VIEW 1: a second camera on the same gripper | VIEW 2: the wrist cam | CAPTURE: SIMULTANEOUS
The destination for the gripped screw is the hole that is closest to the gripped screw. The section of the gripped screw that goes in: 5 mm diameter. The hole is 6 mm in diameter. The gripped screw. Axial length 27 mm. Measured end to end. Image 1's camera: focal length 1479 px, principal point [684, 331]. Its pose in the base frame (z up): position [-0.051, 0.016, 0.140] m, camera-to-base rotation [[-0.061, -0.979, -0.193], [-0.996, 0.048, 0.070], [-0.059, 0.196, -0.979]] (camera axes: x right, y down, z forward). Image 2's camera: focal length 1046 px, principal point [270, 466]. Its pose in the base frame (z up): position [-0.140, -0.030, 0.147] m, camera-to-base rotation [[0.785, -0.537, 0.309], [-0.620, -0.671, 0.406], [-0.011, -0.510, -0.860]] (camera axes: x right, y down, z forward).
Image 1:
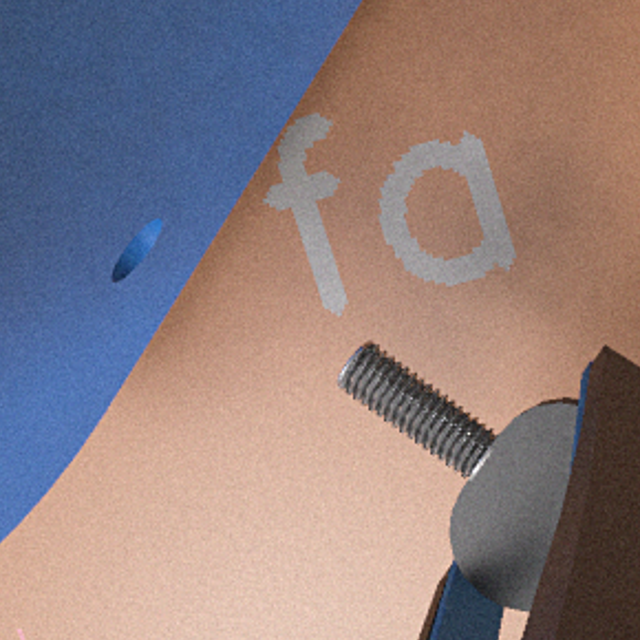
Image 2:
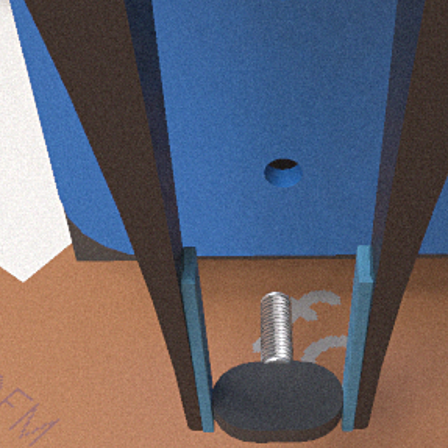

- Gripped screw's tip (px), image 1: [353, 363]
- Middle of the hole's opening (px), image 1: [136, 250]
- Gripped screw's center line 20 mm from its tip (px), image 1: [545, 502]
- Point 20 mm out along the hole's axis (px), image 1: [354, 398]
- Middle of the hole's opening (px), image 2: [283, 173]
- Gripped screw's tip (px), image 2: [276, 303]
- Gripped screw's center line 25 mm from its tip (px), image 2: [278, 427]
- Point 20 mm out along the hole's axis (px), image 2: [284, 272]
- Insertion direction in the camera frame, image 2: [0.00, -0.86, 0.51]
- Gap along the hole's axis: 17 mm
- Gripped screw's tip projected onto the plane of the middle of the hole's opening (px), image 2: [275, 220]
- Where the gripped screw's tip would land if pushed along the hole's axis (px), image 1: [180, 245]
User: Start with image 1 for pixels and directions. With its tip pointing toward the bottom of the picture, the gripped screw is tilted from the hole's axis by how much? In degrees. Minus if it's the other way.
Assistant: -2
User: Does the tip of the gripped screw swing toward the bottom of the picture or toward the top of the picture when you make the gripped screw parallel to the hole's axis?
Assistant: Down
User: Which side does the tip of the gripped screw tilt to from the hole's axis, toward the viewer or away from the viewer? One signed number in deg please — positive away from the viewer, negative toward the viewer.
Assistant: 7
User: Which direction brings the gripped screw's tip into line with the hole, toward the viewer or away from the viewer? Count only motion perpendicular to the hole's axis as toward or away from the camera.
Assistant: Toward
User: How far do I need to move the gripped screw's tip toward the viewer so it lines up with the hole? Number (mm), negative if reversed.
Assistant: 10
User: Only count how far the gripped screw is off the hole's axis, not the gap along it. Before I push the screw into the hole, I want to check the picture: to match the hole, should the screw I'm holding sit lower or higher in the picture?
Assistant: lower
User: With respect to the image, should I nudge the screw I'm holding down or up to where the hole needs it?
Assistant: down
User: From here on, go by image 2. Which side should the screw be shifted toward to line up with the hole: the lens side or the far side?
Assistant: the lens side
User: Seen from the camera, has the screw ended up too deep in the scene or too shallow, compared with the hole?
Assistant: Too deep
